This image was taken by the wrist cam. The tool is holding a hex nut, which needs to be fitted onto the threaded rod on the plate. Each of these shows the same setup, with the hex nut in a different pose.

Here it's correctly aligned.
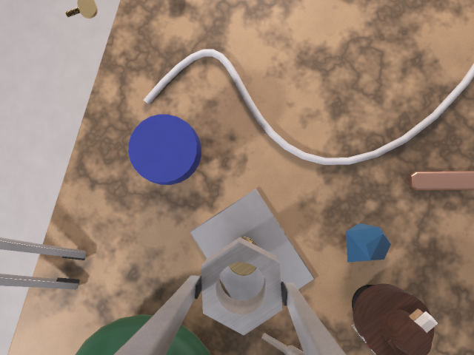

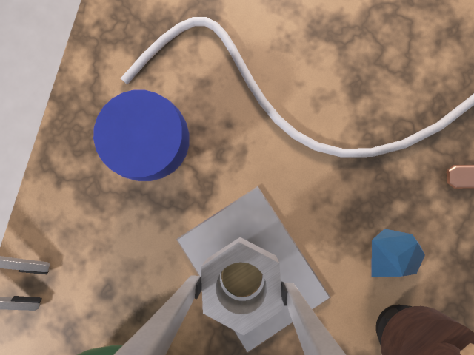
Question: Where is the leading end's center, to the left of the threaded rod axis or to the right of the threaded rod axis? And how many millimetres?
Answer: 0 mm
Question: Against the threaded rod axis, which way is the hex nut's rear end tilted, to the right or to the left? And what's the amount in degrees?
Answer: 0°
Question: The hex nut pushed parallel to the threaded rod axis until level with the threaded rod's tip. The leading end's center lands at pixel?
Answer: (242,276)

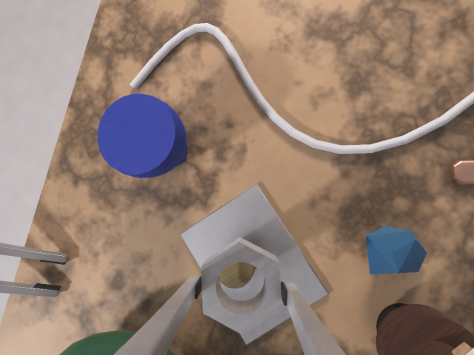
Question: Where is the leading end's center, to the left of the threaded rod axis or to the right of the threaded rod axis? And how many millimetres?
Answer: 6 mm right
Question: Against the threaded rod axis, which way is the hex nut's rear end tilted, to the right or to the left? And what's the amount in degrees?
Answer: 6° right
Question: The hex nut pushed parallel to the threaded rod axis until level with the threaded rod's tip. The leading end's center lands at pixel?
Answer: (244,273)

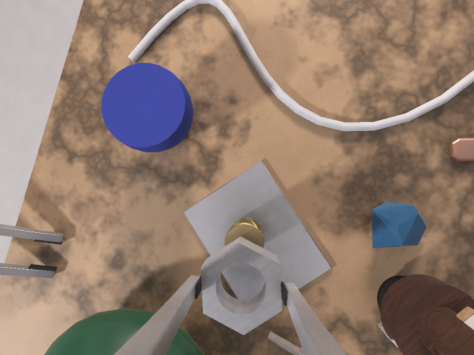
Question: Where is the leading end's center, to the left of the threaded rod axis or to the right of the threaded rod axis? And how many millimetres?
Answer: 0 mm
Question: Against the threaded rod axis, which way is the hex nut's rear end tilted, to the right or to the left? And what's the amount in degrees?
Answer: 1° right
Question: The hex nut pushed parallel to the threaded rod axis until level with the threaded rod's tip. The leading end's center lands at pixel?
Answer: (243,272)

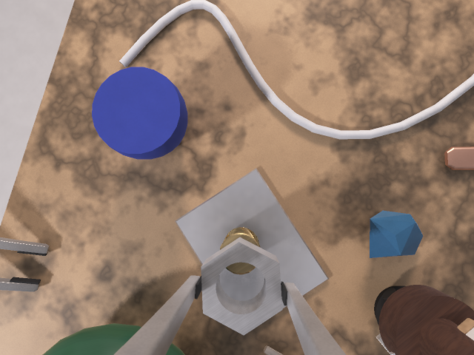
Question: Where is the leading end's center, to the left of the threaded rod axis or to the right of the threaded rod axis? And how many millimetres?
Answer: 1 mm right
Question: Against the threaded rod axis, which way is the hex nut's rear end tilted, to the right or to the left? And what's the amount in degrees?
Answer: 0°
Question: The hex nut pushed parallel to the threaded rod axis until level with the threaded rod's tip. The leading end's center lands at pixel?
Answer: (242,276)
